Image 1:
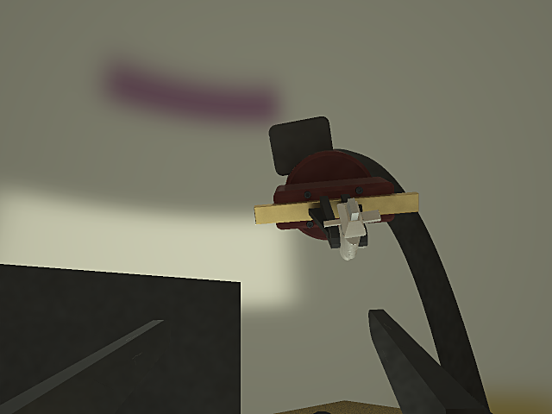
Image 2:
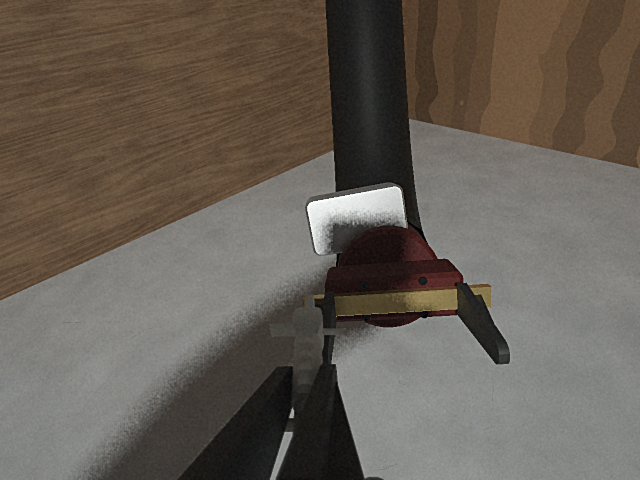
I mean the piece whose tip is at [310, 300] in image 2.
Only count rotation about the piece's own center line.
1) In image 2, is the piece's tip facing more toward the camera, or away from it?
Away

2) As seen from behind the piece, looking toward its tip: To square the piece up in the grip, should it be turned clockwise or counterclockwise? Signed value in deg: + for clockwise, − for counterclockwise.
-4
